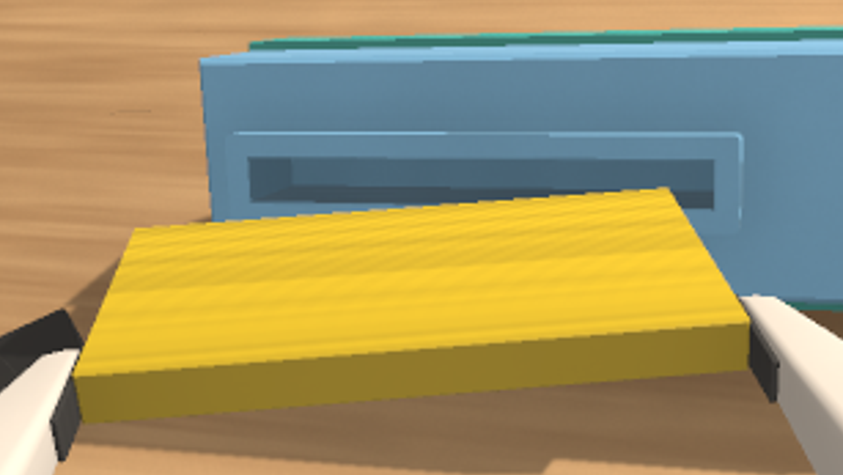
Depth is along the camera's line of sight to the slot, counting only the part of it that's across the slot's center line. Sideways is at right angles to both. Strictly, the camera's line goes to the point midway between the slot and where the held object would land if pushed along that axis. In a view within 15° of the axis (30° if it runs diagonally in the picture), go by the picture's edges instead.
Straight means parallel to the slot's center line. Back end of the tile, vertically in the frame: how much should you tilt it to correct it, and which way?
19°, up
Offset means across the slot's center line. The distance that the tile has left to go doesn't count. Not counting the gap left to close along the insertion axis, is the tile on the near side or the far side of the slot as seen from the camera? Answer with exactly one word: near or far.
far
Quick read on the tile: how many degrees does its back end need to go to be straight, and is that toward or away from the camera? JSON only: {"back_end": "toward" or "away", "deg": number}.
{"back_end": "away", "deg": 13}
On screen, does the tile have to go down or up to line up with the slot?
Up
